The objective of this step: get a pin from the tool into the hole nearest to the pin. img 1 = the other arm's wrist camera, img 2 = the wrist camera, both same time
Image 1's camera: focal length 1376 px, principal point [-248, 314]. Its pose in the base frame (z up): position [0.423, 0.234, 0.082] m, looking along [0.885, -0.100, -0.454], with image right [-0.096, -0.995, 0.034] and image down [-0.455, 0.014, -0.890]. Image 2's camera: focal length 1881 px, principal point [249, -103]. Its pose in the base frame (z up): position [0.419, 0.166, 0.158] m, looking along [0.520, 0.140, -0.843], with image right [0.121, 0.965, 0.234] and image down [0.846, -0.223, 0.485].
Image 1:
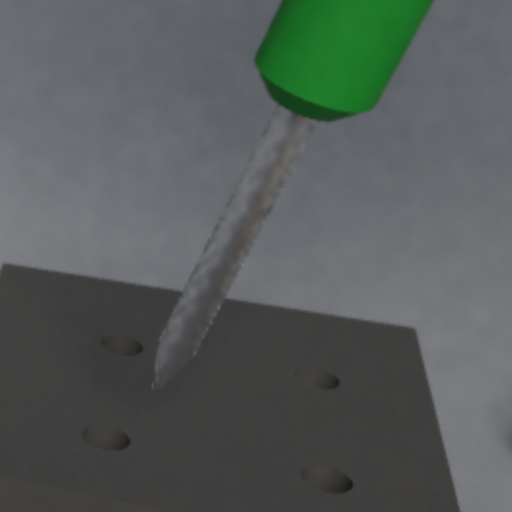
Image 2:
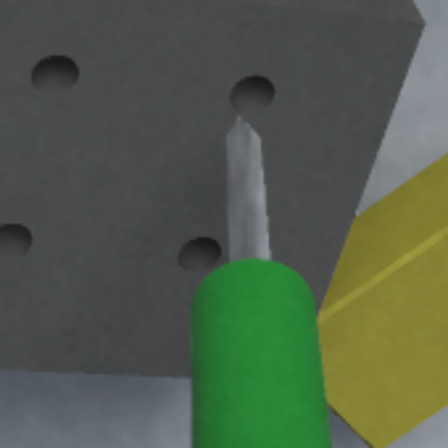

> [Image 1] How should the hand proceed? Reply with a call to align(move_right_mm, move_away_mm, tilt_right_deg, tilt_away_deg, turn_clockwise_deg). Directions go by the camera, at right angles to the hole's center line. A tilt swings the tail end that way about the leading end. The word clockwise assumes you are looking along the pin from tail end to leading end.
align(-3.5, 1.8, -13, 5, 0)
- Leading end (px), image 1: [154, 390]
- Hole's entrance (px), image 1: [105, 437]
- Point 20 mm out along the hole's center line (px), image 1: [139, 246]
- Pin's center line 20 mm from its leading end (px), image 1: [248, 207]
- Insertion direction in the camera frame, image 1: [-0.03, 0.89, 0.45]
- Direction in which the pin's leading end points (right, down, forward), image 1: [-0.23, 0.79, 0.57]
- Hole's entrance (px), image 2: [252, 94]
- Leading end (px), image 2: [240, 117]
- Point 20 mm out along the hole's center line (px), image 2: [305, 223]
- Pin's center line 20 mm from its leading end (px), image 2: [247, 231]
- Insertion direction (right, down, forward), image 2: [-0.23, -0.48, 0.84]
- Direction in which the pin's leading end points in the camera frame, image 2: [-0.03, -0.37, 0.93]
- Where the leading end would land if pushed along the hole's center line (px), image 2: [224, 76]
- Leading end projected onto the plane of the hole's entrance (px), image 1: [141, 454]
